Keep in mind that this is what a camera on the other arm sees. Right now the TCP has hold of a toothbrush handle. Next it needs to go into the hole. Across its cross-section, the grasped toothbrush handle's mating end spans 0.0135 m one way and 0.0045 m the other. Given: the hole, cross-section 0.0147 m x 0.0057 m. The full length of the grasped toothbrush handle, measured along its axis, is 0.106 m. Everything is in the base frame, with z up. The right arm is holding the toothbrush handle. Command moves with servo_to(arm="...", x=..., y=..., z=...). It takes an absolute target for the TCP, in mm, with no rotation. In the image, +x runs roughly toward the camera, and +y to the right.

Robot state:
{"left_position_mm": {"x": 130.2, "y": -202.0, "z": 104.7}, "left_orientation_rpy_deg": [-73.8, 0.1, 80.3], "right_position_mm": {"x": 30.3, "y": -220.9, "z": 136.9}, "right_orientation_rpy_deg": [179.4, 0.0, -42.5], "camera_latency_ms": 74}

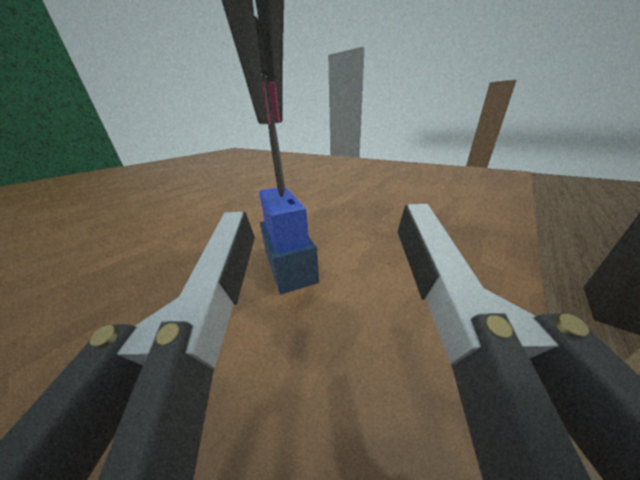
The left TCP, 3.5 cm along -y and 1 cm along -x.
servo_to(arm="left", x=120.2, y=-237.0, z=104.7)
